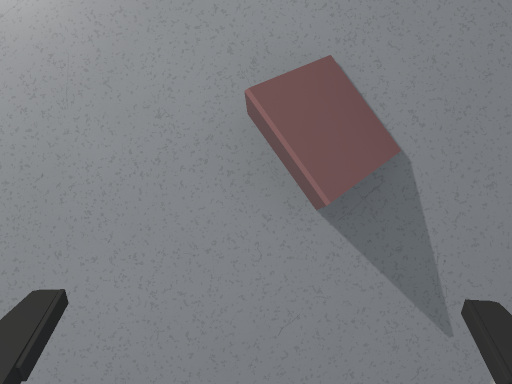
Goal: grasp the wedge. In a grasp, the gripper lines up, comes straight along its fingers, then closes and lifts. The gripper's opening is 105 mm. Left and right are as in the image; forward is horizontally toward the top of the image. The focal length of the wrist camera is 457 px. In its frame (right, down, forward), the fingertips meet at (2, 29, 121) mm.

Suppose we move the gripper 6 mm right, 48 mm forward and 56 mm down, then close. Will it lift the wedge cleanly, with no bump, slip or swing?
No
